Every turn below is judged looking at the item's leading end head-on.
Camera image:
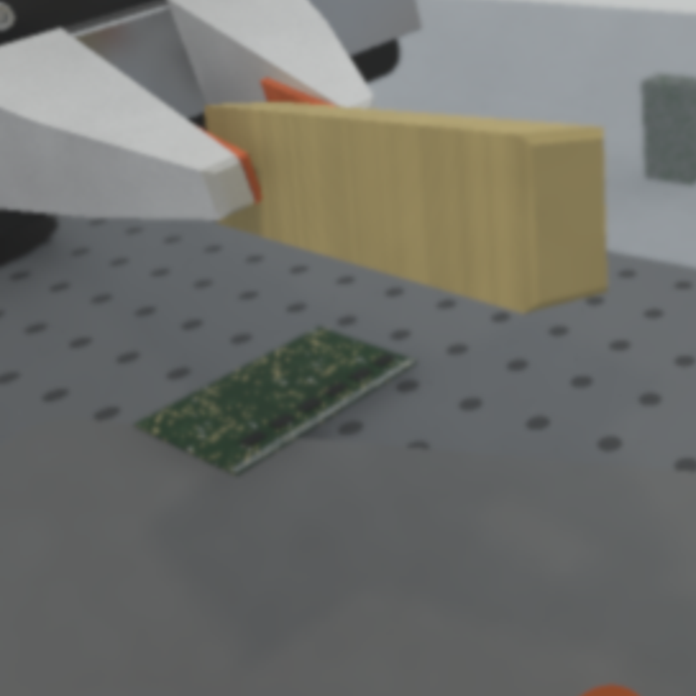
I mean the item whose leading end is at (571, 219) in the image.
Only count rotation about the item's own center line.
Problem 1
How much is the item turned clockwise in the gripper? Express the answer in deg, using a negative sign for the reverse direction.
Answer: 19
